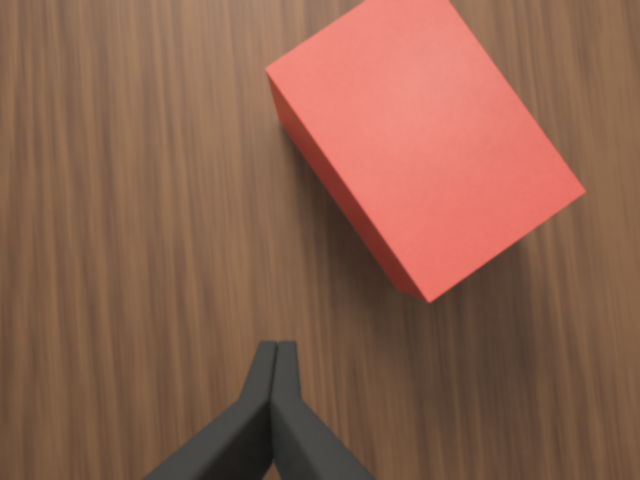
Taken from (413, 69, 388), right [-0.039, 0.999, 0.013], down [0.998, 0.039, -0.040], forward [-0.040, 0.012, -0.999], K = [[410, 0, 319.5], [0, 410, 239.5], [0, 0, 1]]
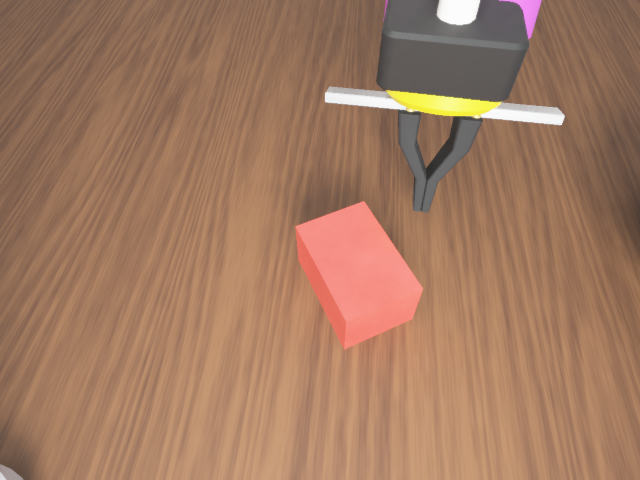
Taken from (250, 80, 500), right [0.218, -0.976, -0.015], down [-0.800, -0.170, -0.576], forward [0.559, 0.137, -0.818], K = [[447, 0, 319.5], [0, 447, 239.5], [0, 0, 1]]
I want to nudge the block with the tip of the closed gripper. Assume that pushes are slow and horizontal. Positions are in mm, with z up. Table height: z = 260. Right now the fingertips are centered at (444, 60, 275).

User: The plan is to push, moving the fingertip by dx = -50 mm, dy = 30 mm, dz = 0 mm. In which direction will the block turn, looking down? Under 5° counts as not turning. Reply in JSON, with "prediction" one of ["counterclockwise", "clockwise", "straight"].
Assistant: {"prediction": "counterclockwise"}

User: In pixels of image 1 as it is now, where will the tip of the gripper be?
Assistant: (395, 192)

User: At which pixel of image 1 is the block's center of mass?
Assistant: (407, 150)

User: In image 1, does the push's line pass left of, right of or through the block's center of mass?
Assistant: Right of it

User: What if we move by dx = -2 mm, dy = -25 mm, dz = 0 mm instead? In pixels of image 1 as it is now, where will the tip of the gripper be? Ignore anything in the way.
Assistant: (188, 361)

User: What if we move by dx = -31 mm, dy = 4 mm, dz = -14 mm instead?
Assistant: (300, 257)
